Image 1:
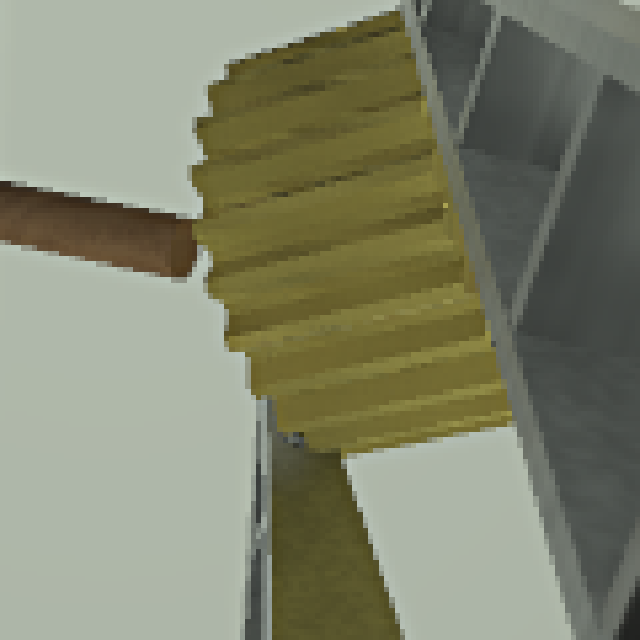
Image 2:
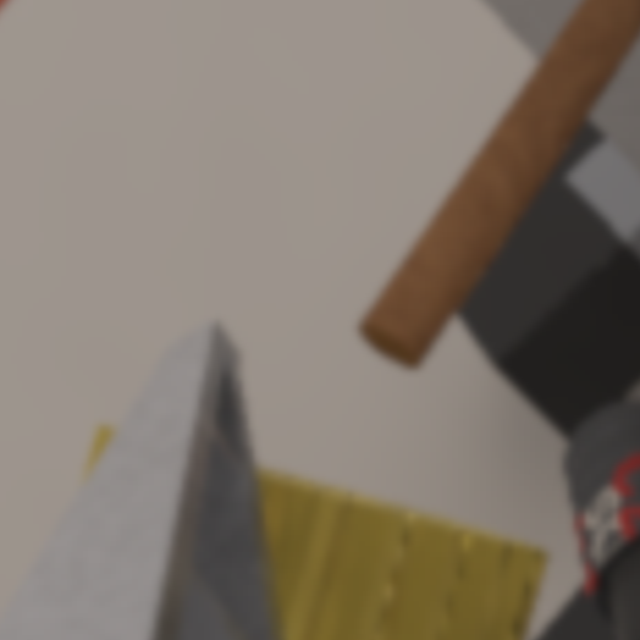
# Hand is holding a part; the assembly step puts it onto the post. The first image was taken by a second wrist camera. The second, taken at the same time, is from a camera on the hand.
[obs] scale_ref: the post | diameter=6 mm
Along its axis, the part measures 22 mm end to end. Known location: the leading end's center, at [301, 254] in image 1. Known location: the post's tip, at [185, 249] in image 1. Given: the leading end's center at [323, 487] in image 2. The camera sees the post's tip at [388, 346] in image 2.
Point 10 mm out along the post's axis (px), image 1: [279, 268]
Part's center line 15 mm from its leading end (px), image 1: [451, 215]
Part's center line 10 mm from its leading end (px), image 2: [289, 609]
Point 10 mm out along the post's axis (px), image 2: [319, 446]
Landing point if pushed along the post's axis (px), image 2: [409, 362]
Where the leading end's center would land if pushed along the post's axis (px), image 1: [182, 230]

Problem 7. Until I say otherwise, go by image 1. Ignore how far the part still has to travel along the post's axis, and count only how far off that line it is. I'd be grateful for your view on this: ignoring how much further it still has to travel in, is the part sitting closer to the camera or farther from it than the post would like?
closer

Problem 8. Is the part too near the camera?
Yes

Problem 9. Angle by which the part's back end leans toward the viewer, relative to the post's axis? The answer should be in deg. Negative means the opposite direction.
4

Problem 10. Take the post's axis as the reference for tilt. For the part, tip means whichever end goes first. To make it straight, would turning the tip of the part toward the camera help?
Yes

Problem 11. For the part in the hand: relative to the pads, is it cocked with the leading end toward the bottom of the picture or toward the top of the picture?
Down

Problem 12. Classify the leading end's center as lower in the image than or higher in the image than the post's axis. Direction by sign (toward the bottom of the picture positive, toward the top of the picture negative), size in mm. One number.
-1.7

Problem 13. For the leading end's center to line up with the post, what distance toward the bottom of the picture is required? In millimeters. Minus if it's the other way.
1.7
